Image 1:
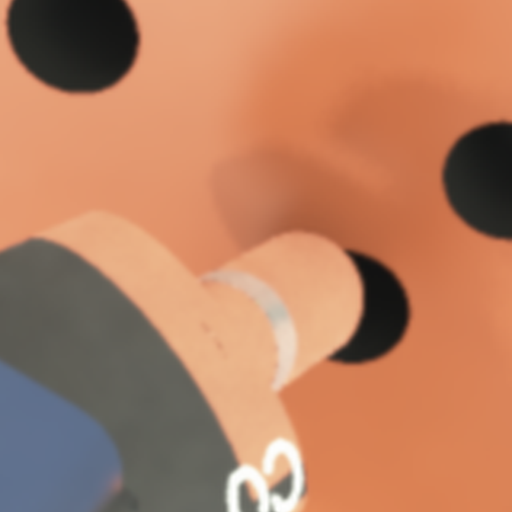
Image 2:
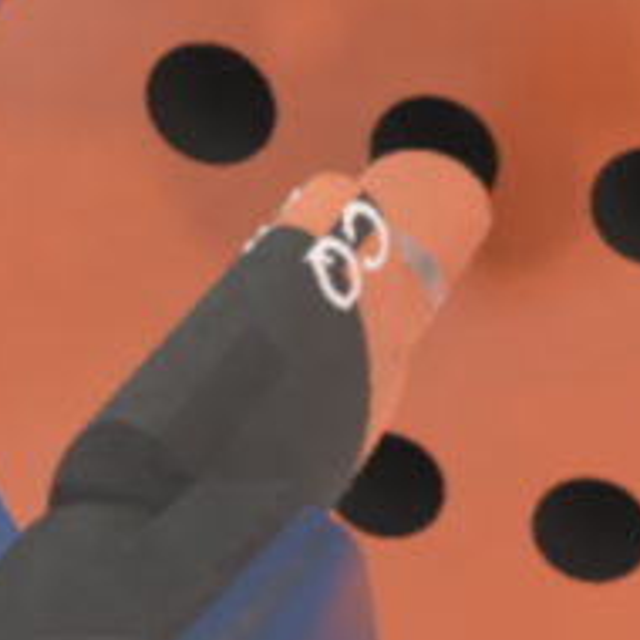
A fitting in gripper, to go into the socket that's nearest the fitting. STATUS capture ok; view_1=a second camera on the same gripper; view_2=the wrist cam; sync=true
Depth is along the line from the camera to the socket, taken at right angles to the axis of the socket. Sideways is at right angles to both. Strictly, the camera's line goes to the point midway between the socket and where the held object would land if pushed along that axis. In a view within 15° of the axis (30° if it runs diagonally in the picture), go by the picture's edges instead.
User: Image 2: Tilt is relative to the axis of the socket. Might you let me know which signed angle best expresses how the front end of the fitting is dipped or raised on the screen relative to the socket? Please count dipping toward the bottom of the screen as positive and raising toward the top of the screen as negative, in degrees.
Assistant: -11°
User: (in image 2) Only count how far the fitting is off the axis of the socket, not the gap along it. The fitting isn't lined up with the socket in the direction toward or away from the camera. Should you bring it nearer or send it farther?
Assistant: Nearer
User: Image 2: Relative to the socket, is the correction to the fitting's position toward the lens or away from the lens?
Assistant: Toward the lens
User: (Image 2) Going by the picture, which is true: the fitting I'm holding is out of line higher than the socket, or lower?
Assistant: lower
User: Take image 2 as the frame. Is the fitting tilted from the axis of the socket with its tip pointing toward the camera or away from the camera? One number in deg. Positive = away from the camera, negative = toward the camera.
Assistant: -9
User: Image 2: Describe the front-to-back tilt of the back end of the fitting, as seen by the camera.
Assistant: Leaning away from the camera
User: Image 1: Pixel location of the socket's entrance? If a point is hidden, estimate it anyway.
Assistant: (347, 307)
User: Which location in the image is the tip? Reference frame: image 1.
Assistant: (307, 292)
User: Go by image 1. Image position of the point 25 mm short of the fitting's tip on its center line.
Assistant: (140, 394)
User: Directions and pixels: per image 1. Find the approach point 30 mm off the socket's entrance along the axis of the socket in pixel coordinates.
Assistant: (216, 488)
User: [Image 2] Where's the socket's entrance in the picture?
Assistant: (434, 156)
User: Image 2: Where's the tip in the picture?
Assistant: (428, 201)
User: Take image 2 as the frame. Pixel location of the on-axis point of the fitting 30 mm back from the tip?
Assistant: (271, 410)
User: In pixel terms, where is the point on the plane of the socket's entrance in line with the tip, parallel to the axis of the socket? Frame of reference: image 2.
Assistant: (436, 195)
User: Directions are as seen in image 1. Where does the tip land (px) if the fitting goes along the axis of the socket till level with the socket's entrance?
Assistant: (313, 284)
